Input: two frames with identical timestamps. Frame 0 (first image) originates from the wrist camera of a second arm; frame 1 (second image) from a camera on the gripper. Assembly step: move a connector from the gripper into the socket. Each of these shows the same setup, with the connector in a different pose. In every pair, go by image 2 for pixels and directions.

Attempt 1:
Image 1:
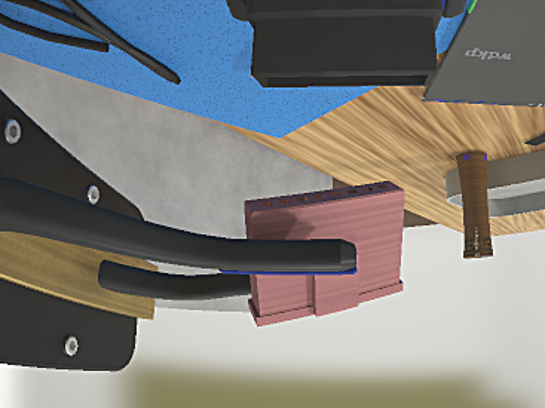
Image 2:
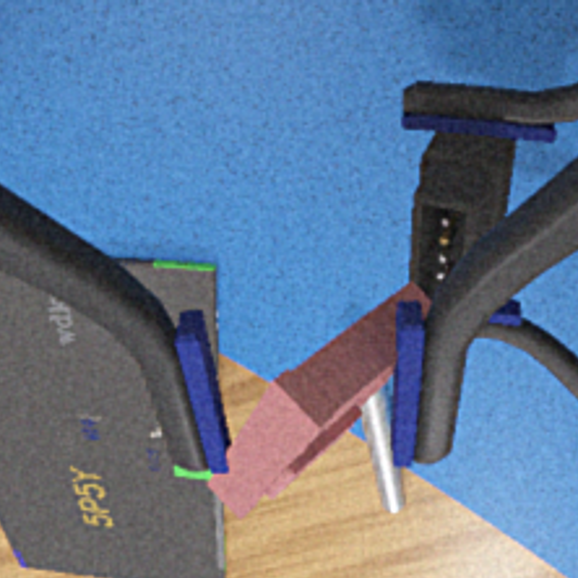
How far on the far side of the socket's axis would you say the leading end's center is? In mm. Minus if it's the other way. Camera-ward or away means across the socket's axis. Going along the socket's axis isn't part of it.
-2
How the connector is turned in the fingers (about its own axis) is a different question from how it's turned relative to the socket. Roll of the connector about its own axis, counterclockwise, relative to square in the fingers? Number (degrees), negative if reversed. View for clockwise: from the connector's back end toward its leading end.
-30
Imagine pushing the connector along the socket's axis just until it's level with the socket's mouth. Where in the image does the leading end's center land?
[418, 269]
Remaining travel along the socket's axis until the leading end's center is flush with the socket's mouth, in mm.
19 mm

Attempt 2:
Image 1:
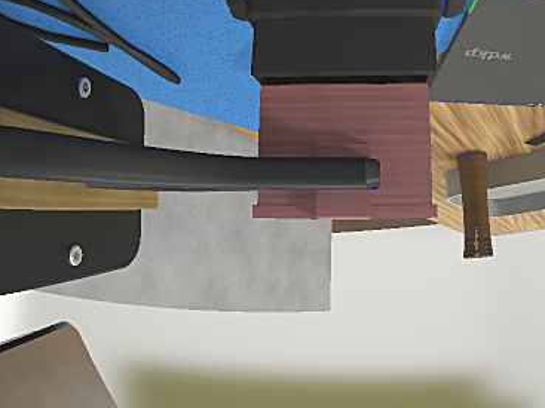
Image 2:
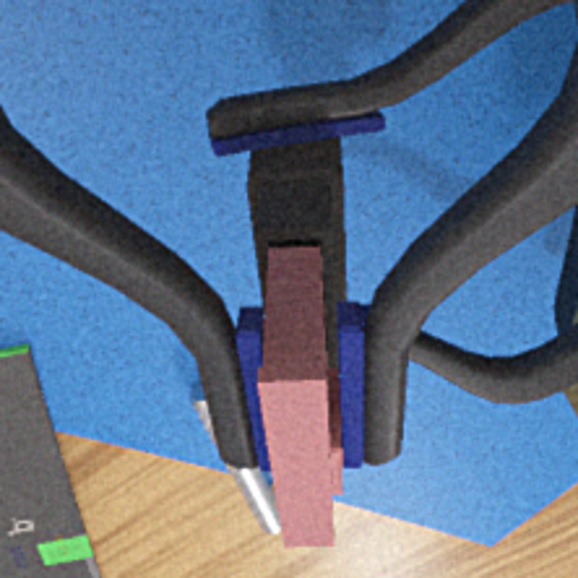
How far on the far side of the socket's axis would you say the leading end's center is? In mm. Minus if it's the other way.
0
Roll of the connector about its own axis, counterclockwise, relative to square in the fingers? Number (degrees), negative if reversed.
0
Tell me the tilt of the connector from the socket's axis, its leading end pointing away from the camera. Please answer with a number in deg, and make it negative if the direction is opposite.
0
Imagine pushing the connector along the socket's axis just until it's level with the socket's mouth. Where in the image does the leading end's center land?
[302, 329]
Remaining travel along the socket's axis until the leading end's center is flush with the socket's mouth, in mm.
1 mm
